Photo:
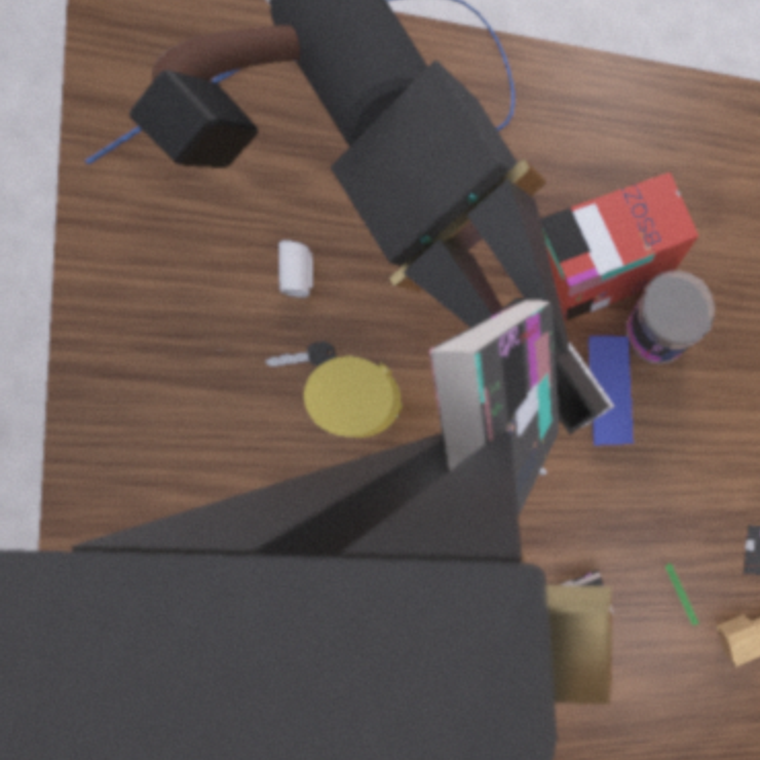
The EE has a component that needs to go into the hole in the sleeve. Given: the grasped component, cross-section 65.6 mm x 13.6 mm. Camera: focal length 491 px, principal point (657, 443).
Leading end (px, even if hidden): (542, 369)
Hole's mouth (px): (543, 368)
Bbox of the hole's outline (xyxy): [492, 304, 592, 429]
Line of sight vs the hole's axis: 21.4°
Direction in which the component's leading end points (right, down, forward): [-0.01, -0.39, 0.92]
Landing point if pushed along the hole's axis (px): (548, 367)
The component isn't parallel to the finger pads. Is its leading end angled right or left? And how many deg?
0.7° left
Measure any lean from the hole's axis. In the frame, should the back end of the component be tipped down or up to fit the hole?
up
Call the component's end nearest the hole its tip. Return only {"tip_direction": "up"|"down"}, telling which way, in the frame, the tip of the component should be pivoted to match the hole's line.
{"tip_direction": "down"}
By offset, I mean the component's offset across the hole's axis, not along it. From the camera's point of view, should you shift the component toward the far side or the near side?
The far side
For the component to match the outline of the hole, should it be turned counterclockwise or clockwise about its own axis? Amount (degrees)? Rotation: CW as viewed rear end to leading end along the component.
36.6° counterclockwise
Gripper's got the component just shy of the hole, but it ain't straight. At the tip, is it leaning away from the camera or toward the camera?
Away
